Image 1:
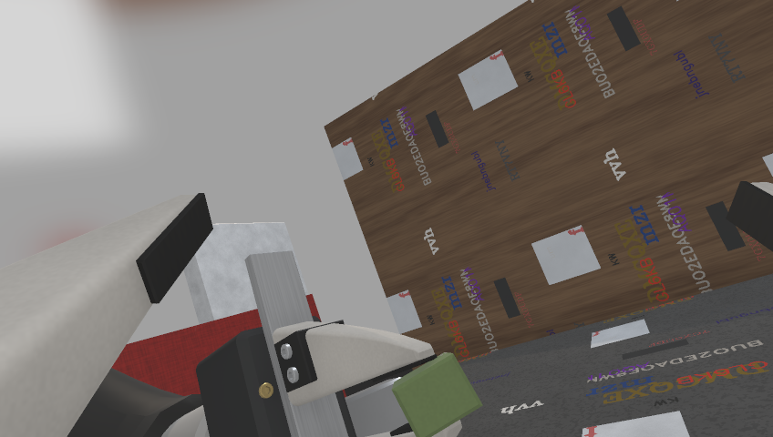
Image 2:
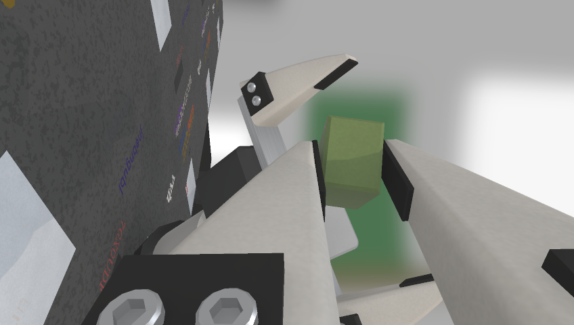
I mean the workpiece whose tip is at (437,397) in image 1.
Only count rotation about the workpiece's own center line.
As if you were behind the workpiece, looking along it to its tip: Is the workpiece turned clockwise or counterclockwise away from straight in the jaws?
clockwise
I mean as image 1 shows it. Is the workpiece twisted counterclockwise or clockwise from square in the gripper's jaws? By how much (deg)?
counterclockwise, 8.8 degrees
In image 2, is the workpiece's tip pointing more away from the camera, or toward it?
away
